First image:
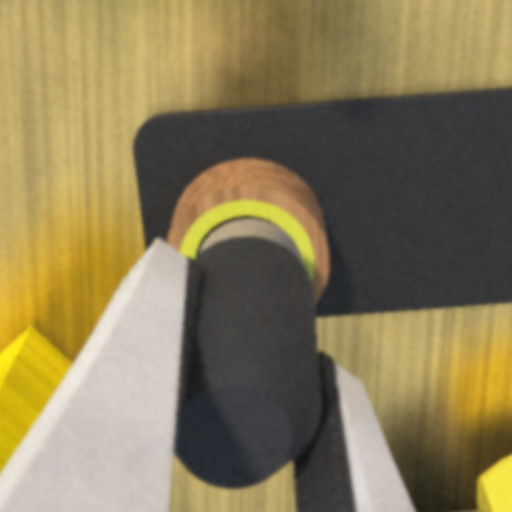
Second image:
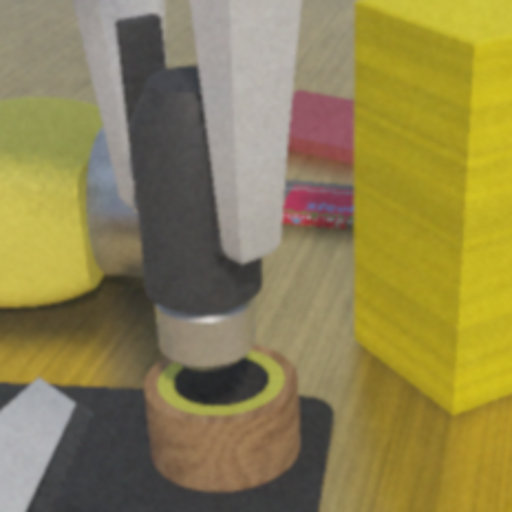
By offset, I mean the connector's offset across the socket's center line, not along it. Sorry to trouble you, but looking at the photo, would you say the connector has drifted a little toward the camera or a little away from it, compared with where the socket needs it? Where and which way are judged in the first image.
toward
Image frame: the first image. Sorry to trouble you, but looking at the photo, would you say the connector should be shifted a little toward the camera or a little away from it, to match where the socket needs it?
away
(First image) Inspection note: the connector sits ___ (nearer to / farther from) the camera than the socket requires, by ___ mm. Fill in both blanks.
Nearer to, 4 mm
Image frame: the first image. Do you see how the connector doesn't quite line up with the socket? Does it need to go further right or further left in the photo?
It needs to go further left.
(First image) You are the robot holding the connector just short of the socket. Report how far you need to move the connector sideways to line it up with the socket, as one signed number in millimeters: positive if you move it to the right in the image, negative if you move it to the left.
-1 mm
